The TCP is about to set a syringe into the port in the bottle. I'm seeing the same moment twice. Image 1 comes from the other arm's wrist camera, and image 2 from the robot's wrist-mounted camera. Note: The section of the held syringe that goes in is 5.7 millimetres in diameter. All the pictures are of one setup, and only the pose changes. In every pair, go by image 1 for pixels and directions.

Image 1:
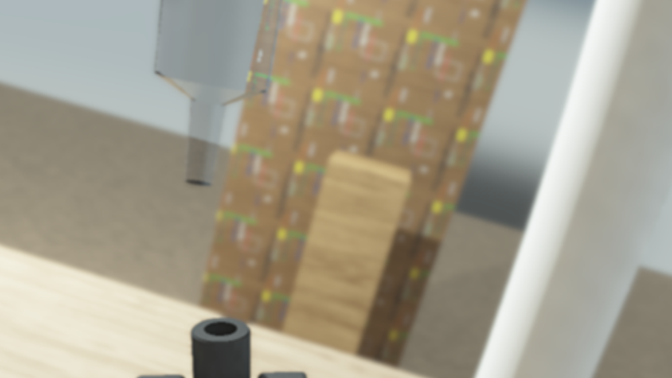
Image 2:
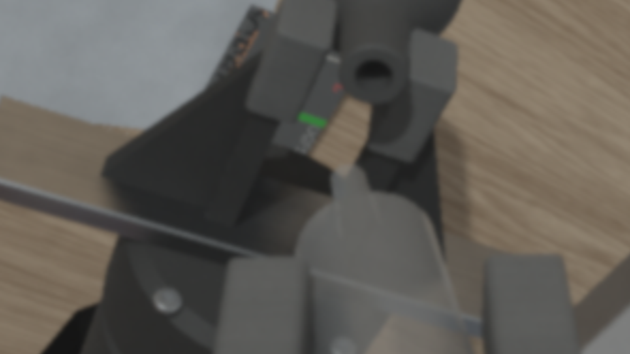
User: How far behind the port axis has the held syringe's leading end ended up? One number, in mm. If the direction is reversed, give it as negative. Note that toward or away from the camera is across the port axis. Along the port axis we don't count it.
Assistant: -1.3

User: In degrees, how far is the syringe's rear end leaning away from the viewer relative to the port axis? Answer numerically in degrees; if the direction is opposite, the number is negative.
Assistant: 3.5

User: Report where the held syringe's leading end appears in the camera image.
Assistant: (198, 182)

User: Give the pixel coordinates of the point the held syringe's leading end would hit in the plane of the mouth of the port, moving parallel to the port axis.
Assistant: (203, 332)

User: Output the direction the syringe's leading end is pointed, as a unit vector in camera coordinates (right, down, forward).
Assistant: [-0.16, 0.91, 0.37]

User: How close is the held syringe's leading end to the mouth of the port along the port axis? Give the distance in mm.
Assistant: 26.7 mm

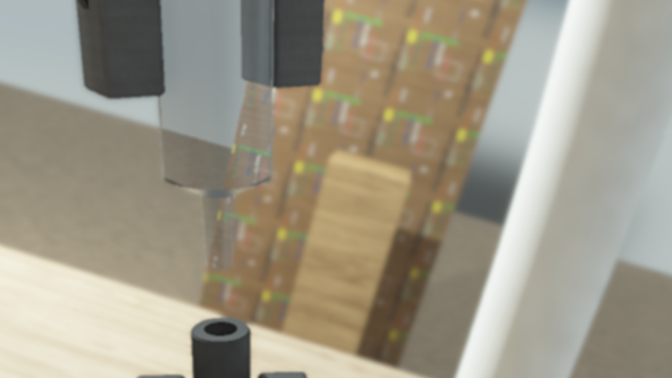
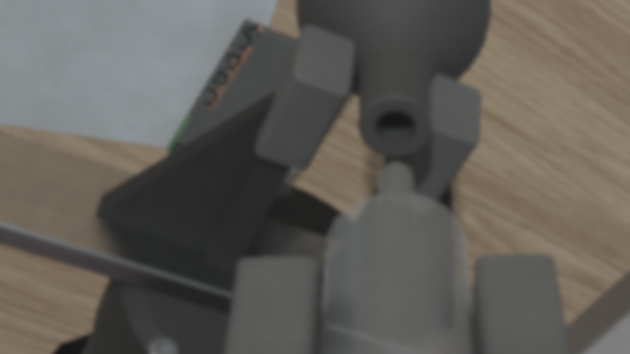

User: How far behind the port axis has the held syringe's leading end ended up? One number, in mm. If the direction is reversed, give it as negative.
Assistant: 0.0

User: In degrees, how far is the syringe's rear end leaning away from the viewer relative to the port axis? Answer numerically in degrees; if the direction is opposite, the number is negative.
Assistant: 0.0

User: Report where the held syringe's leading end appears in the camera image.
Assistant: (219, 266)

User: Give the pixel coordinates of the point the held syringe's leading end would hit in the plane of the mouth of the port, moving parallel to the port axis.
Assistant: (220, 328)

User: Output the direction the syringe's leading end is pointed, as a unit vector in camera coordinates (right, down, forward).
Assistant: [-0.01, 0.90, 0.44]

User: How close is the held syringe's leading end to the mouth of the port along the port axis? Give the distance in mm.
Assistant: 11.9 mm
